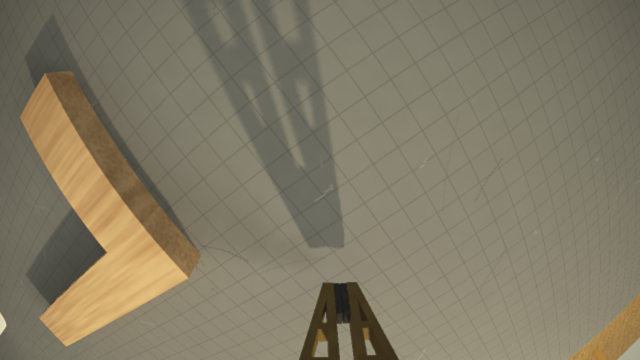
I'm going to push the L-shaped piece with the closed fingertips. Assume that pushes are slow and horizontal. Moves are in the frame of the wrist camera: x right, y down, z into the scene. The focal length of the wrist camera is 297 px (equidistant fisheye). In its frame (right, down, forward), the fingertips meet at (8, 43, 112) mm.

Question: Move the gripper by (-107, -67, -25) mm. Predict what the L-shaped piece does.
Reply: It slides, and turns counterclockwise by about 10° (seen from above).

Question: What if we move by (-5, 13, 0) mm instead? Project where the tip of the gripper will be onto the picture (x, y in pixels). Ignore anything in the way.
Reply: (325, 317)

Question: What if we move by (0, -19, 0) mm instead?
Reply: (339, 243)

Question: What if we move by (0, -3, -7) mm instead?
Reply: (340, 286)

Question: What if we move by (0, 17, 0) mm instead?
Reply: (338, 325)
